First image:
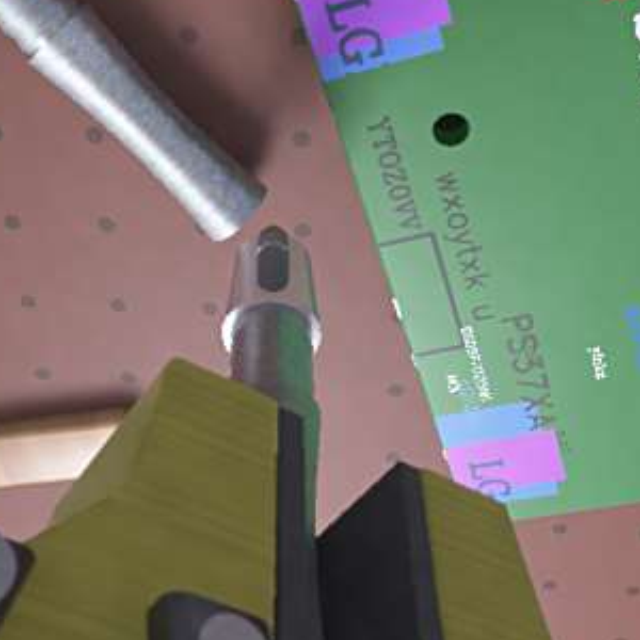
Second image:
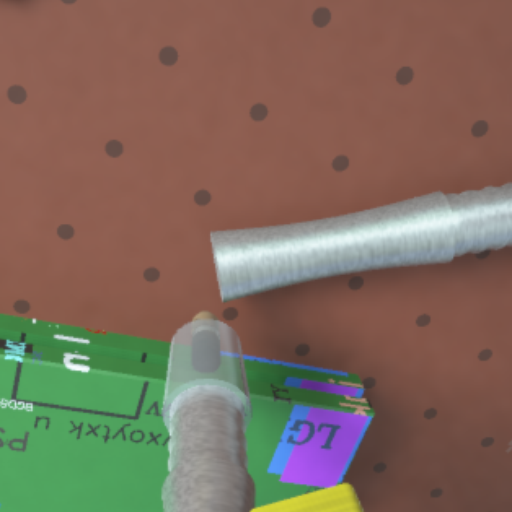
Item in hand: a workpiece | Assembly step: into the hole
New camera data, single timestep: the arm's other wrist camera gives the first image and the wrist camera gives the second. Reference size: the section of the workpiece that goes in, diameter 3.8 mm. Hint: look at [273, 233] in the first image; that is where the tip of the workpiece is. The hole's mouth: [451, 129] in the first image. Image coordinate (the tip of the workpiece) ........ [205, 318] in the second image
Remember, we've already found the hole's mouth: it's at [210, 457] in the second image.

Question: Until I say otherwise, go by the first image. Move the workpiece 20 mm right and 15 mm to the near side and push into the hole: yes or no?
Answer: No. Swing the workpiece's tail end 6° left and 3° to the near side, pivoting on its tip. Then make that move, and guide it straight in.
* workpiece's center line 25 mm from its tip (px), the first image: [271, 367]
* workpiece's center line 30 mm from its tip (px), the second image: [208, 475]
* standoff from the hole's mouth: 0 mm
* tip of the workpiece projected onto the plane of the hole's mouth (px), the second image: [205, 317]
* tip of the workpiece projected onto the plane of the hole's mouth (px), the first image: [273, 232]
